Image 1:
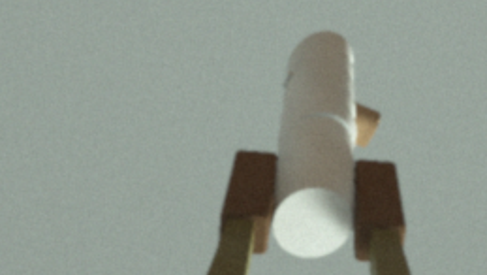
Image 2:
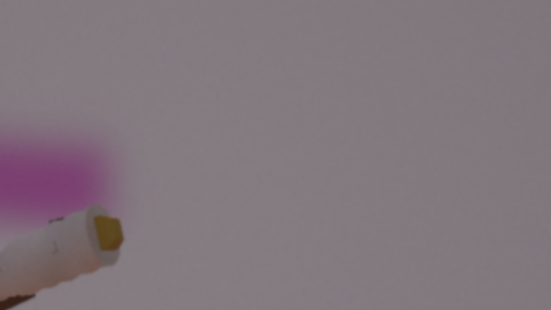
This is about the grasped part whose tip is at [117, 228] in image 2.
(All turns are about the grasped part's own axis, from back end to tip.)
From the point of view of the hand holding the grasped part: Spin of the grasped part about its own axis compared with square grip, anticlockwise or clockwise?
clockwise

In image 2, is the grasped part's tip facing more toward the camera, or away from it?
toward
